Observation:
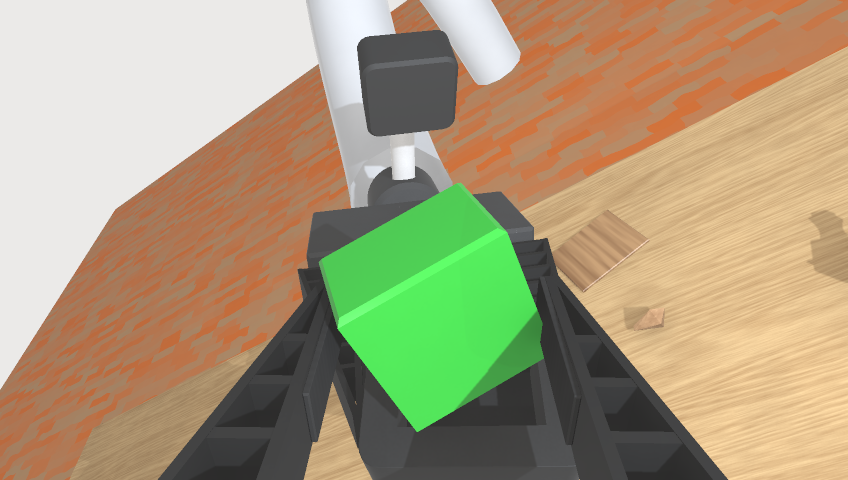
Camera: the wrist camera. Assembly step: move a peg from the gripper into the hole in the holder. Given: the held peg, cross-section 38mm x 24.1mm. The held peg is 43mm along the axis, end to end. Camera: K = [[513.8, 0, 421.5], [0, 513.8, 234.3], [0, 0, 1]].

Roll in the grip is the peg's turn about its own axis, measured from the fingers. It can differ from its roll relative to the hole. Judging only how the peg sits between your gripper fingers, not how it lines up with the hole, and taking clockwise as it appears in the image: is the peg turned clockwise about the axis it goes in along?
No
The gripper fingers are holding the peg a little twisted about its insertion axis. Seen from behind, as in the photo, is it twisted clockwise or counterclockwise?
Counterclockwise
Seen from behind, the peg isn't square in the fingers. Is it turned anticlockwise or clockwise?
anticlockwise
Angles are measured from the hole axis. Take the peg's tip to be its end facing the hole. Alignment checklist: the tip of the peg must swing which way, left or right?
left
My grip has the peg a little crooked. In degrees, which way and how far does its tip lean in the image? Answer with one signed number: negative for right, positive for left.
-17°
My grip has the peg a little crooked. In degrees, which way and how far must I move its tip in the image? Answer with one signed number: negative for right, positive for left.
17°
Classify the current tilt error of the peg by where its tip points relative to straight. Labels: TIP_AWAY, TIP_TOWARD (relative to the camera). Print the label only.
TIP_TOWARD
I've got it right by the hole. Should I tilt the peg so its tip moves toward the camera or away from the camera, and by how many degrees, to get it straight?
Tip away from the camera, 9°
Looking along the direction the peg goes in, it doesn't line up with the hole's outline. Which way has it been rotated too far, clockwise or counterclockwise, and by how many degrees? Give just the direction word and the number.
counterclockwise 23
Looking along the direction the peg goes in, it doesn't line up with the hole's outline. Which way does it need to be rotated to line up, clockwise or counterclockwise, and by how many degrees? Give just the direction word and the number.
clockwise 23
